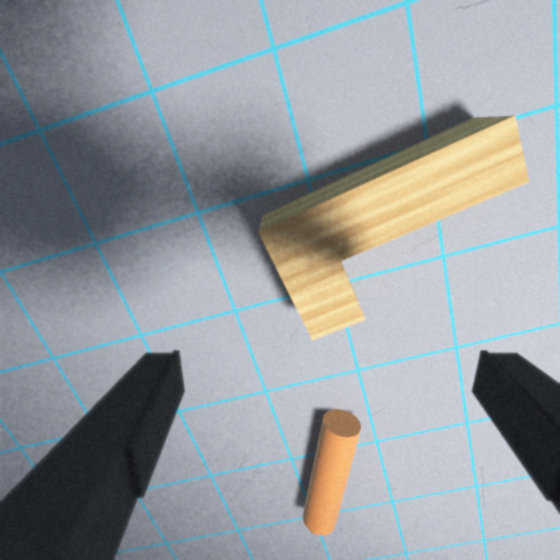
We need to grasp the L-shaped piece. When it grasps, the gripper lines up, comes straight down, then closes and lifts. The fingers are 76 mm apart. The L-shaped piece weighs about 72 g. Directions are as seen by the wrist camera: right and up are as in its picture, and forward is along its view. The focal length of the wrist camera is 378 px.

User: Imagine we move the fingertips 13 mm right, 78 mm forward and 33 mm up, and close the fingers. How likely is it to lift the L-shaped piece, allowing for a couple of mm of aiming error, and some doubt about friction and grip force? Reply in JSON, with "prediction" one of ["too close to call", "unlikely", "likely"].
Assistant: {"prediction": "likely"}
